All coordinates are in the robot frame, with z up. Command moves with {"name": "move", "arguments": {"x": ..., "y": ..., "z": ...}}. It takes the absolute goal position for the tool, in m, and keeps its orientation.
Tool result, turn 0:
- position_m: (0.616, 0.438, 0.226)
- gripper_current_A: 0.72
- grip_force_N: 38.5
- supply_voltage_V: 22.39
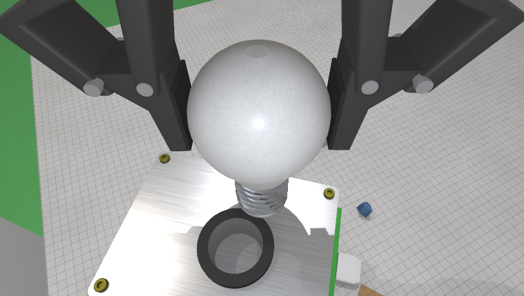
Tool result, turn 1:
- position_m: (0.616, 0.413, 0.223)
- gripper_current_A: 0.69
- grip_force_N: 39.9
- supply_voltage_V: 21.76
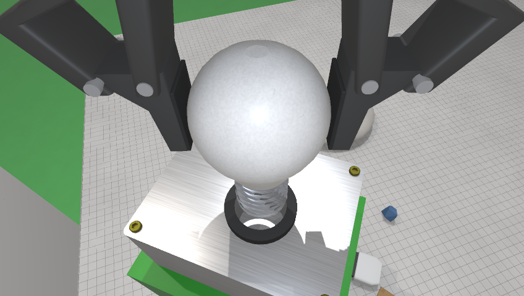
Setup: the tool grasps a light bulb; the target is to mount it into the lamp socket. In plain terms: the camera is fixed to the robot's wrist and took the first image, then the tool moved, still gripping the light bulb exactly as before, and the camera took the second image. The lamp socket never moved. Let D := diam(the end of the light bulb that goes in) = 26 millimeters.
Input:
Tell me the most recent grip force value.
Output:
39.9 N
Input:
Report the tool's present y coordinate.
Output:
0.413 m
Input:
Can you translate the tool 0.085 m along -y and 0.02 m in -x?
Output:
{"name": "move", "arguments": {"x": 0.596, "y": 0.328, "z": 0.223}}
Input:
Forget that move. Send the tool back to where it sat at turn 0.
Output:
{"name": "move", "arguments": {"x": 0.616, "y": 0.438, "z": 0.226}}
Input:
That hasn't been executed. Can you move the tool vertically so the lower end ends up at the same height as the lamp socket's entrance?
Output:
{"name": "move", "arguments": {"x": 0.616, "y": 0.413, "z": 0.216}}
